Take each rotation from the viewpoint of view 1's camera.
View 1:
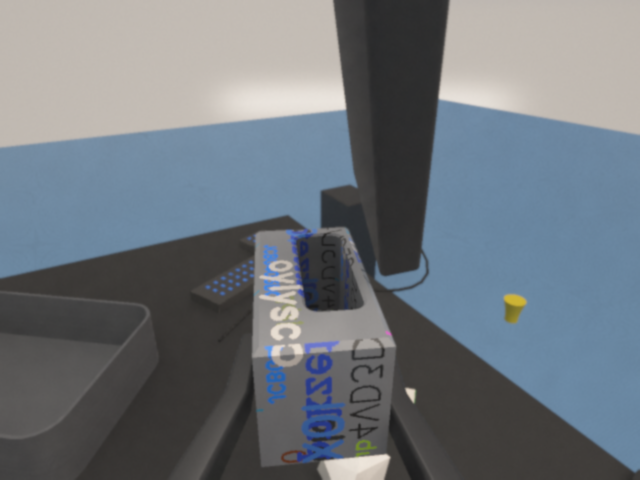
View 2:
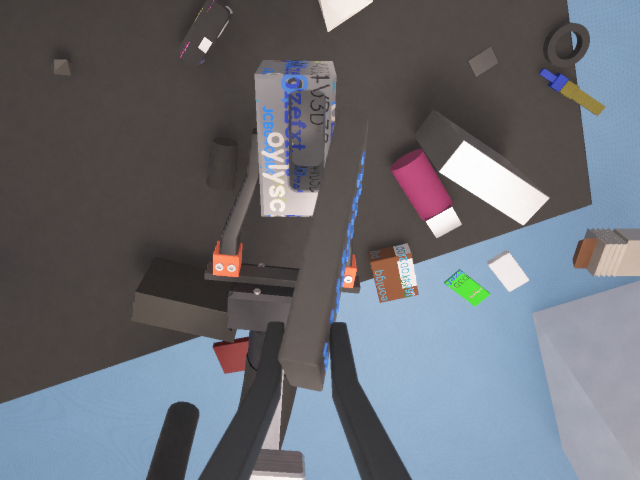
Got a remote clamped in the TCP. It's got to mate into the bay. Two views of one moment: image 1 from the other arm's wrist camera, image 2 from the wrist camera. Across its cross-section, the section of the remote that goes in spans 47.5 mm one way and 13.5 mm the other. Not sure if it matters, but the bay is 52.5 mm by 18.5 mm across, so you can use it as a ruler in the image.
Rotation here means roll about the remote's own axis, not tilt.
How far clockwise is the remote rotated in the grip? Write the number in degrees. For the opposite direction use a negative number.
-3
